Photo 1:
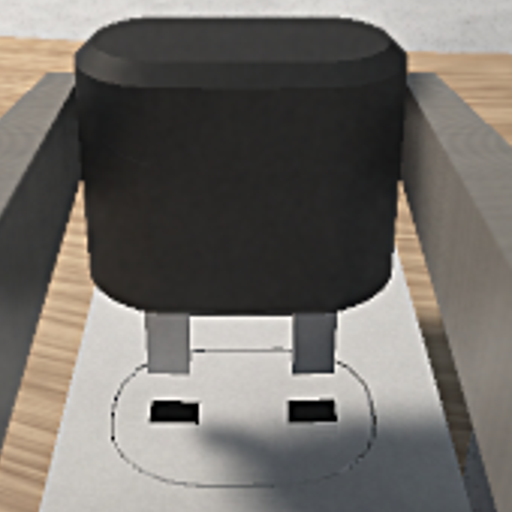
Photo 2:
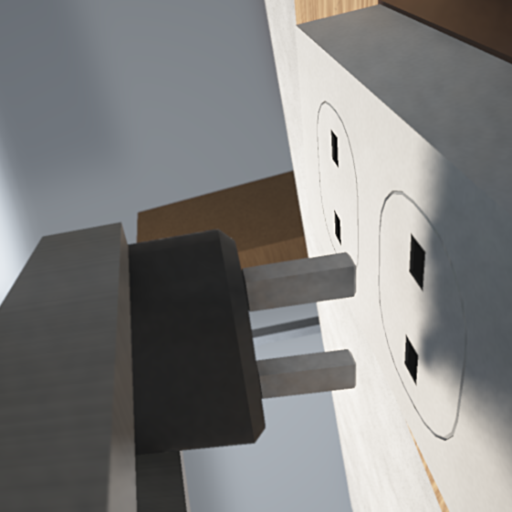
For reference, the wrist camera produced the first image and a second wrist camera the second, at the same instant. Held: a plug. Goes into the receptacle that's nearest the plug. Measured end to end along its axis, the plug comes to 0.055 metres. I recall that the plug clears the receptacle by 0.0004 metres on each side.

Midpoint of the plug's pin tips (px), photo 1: x=240, y=369
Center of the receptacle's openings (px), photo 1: x=243, y=412
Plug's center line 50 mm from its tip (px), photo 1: x=240, y=76
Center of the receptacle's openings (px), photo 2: x=413, y=314
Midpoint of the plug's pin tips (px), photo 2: x=353, y=324
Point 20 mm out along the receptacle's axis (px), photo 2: x=292, y=331
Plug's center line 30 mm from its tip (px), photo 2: x=182, y=347
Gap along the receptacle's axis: 9.7 mm
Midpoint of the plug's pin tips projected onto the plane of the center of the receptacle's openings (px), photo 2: x=413, y=315
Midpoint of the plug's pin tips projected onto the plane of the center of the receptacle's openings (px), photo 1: x=241, y=412

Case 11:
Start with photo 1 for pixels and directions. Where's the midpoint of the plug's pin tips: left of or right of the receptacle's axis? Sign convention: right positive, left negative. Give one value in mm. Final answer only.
-0.3

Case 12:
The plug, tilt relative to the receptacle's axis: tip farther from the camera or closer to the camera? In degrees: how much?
0.0 degrees

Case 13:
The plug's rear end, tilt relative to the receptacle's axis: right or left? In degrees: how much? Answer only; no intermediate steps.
Right, 0.6 degrees
